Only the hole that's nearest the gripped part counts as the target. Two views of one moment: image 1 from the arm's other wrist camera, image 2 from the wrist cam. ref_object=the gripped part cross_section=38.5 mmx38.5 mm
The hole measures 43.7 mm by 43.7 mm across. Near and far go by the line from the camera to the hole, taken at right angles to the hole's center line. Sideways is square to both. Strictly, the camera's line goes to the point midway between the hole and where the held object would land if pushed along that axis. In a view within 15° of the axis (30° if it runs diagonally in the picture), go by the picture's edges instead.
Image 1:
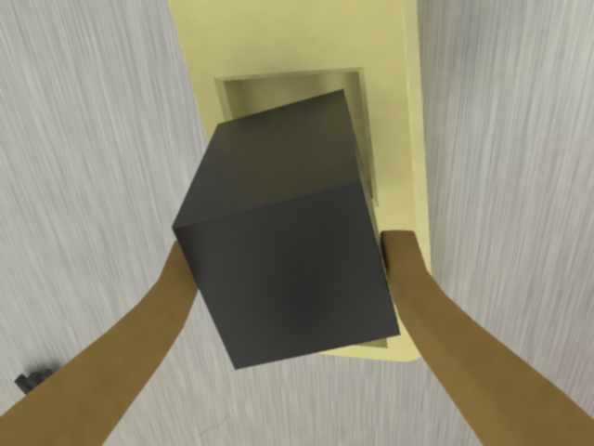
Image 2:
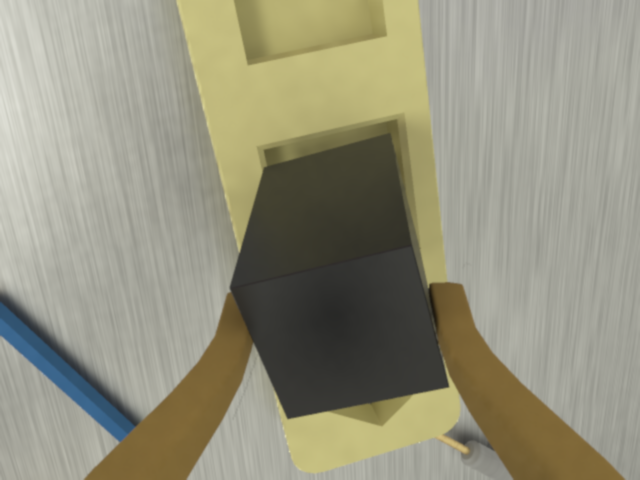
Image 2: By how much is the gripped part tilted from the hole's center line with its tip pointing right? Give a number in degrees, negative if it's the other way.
15

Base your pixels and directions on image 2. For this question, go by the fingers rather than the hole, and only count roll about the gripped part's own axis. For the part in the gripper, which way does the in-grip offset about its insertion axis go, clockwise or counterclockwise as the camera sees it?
counterclockwise

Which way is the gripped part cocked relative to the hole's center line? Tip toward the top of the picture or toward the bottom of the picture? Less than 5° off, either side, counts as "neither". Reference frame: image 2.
Up

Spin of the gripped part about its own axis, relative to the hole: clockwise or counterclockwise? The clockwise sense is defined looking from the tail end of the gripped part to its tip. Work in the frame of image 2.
Counterclockwise

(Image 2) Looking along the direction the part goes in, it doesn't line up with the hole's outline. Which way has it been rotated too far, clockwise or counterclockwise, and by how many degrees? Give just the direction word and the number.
counterclockwise 7

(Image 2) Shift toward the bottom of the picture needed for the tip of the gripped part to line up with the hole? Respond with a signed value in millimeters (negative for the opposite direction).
1.5

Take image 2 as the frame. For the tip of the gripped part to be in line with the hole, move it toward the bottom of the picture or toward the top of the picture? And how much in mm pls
Down, 1.5 mm
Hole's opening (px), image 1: (298, 144)
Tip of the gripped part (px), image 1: (297, 165)
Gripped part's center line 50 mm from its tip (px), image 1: (293, 247)
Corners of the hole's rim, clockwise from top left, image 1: (220, 83), (357, 73), (372, 202), (250, 201)
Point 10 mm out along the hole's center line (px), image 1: (289, 159)
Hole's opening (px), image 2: (343, 200)
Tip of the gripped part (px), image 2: (343, 206)
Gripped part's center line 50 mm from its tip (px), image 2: (344, 299)
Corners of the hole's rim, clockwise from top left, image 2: (264, 151), (399, 119), (414, 245), (291, 277)
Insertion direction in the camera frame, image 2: [-0.22, -0.36, 0.91]
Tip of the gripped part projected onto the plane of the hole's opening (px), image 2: (335, 197)
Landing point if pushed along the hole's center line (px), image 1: (306, 149)

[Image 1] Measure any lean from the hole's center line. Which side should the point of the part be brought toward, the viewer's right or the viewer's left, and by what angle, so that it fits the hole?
The viewer's right, 10°

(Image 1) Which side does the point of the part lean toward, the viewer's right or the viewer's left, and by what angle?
The viewer's left, 10°
